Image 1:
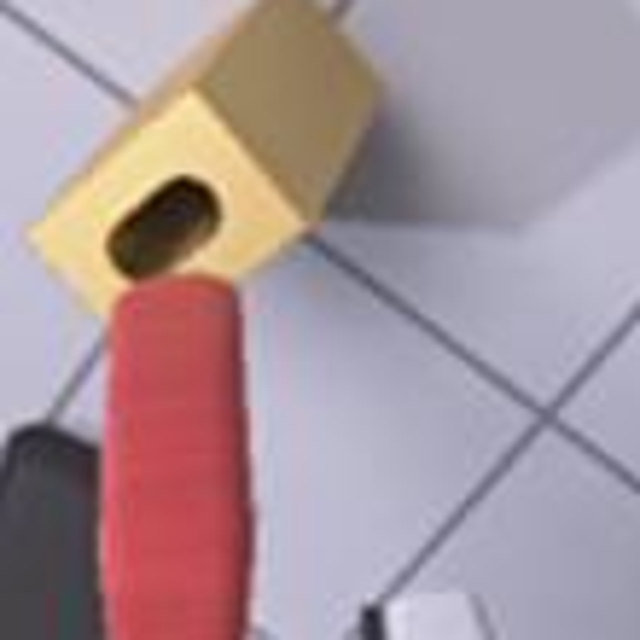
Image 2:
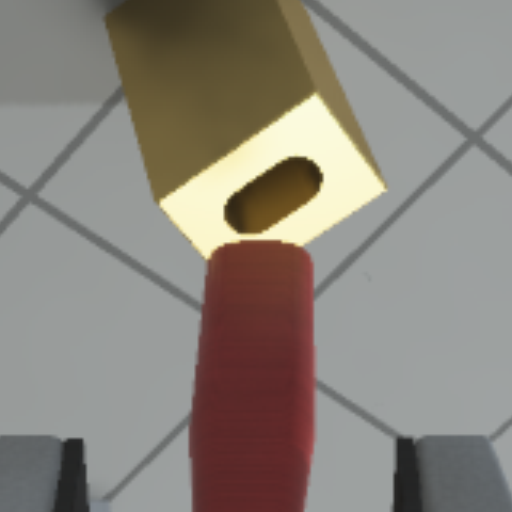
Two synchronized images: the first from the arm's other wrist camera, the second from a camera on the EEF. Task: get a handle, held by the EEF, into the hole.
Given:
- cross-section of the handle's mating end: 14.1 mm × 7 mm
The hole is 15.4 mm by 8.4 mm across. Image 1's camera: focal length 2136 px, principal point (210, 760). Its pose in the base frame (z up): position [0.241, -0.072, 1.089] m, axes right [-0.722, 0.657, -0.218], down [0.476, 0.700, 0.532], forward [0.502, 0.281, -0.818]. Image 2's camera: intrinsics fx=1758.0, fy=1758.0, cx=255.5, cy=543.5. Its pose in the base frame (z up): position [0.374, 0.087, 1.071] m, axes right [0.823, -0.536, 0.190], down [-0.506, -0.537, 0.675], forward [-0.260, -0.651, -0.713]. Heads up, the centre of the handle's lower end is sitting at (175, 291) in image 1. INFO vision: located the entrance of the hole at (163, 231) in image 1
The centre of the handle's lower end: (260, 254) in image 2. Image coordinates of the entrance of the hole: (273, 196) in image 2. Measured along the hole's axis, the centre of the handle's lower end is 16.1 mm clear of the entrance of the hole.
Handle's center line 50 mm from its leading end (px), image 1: (177, 564)
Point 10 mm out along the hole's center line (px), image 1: (142, 261)
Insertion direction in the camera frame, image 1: [0.22, -0.53, 0.82]
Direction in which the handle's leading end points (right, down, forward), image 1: [-0.02, -0.65, 0.76]
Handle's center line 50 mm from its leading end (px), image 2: (251, 447)
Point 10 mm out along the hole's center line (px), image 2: (287, 235)
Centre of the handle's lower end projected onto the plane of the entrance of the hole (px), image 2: (238, 190)
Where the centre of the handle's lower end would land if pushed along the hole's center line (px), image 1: (208, 241)

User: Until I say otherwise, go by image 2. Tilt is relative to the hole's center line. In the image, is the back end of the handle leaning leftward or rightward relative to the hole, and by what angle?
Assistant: Leftward, 9°

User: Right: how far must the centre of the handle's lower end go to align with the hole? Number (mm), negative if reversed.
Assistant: +4.3

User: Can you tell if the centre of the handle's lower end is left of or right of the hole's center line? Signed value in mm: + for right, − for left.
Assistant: -4.3

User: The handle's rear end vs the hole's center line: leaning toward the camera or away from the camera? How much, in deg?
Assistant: Toward, 13 degrees

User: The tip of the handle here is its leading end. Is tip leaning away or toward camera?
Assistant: away

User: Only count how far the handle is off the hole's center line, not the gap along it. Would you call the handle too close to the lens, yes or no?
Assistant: Yes

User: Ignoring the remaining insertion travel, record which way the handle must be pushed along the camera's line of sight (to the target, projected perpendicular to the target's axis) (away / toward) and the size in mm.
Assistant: Away, 2.9 mm

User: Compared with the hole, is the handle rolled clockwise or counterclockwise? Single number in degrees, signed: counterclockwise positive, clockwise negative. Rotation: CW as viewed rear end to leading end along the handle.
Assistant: -33

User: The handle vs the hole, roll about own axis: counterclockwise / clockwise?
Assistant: Clockwise

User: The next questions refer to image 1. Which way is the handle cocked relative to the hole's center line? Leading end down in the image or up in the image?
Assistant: Up

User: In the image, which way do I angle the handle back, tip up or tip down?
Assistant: Tip down

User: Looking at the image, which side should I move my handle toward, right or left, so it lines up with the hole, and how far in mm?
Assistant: Left, 5.2 mm

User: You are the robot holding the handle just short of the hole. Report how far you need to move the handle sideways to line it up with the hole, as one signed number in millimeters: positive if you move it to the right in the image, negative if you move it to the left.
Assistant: -5.2 mm
